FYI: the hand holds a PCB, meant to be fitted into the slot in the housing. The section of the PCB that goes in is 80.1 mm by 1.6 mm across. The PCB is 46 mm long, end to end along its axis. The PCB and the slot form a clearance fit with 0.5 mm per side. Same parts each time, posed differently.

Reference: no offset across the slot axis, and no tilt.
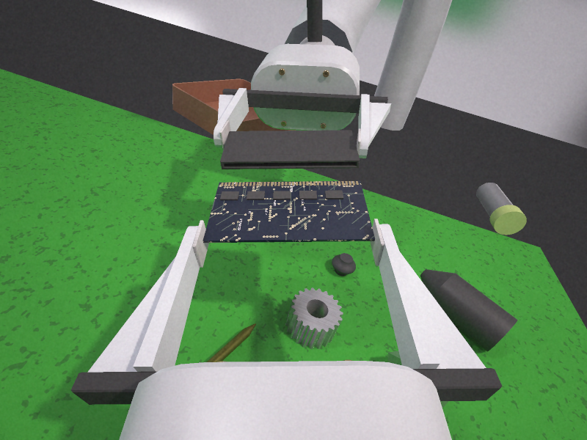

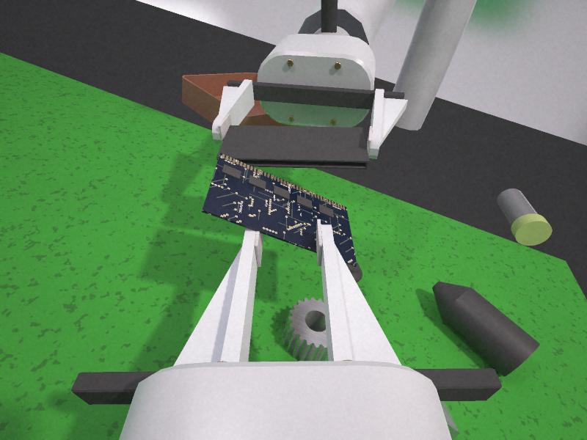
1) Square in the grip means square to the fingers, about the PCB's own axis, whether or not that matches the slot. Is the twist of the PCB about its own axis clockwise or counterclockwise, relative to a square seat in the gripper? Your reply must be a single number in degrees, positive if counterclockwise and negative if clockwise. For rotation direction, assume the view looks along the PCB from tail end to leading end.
-29
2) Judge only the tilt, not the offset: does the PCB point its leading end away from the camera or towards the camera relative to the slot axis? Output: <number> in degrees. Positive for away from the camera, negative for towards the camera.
1
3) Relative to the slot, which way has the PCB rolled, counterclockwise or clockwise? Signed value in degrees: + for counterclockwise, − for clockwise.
-29
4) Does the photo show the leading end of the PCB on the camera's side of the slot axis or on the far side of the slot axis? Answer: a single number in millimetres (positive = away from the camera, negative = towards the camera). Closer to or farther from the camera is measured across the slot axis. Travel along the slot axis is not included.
10
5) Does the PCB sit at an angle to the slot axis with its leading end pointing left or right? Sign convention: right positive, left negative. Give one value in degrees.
-3
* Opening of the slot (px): (292, 163)
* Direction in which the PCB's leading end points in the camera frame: [-0.01, -0.69, 0.73]

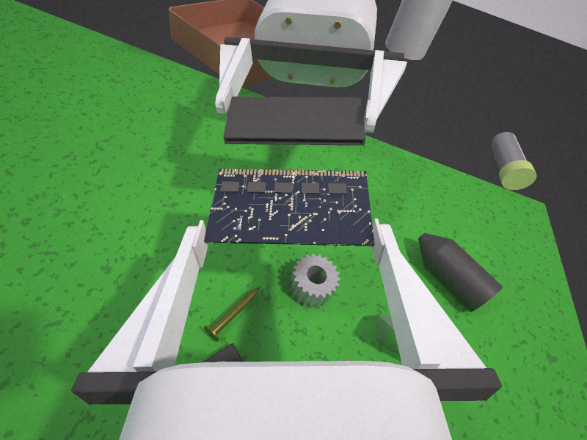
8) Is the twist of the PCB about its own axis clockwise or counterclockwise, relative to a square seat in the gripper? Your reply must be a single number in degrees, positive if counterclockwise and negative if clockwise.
0
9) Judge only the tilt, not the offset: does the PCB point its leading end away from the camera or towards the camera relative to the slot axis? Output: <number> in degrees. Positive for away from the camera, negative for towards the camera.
0
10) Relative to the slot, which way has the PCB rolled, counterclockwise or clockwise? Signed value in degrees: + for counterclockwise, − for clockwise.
0
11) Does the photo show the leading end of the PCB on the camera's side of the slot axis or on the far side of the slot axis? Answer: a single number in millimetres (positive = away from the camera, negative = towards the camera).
-3
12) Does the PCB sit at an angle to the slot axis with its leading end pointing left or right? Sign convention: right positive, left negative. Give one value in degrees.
0
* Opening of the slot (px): (294, 141)
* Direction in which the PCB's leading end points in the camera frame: [0.03, -0.84, 0.54]

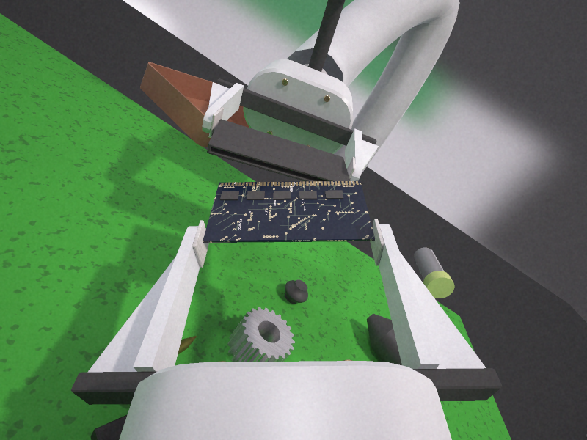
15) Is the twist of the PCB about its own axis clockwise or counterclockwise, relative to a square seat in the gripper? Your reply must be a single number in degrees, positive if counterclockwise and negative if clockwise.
0
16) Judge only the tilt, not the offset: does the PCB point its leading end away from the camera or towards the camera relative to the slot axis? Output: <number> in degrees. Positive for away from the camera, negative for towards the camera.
-6
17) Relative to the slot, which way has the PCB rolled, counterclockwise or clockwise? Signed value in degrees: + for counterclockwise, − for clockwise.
19
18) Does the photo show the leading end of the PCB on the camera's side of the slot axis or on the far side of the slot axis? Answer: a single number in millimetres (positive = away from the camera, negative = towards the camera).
5
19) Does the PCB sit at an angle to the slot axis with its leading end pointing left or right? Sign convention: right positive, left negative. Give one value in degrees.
0
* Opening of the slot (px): (282, 170)
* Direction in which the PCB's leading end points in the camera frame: [-0.01, -0.69, 0.73]
